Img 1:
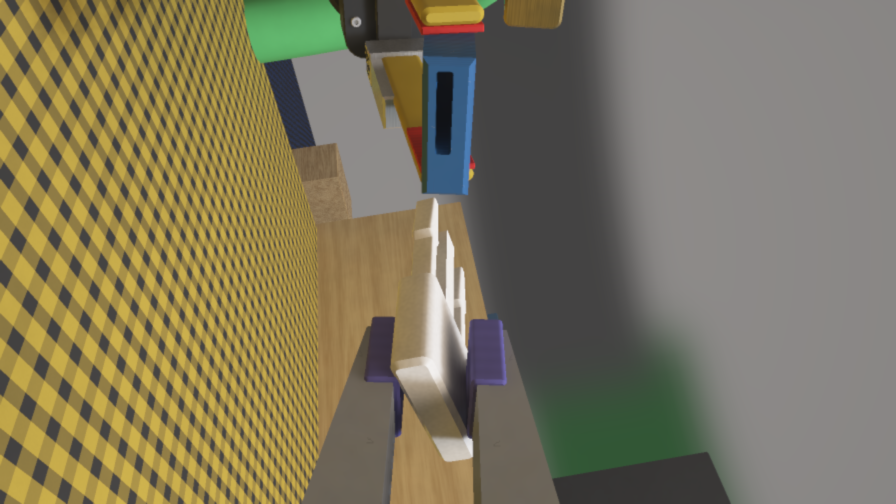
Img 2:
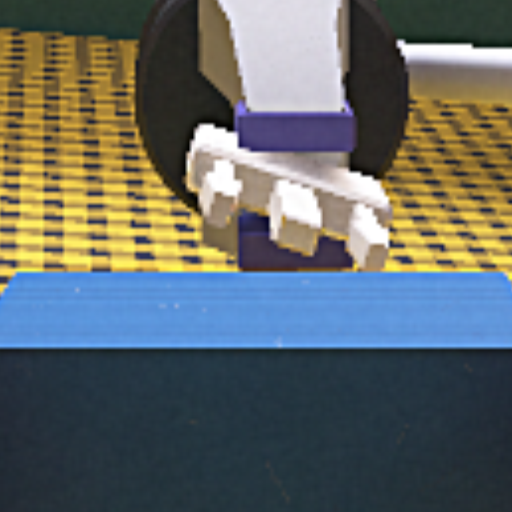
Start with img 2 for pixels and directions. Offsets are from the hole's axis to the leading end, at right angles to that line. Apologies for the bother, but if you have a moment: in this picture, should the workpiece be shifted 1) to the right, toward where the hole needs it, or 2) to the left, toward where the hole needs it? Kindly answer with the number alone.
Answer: 1

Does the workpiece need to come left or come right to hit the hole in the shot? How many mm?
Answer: Right, 2 mm

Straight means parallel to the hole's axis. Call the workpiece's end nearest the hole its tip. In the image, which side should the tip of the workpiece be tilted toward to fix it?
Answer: Left

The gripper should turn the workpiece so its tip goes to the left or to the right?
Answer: So the tip goes to the left.
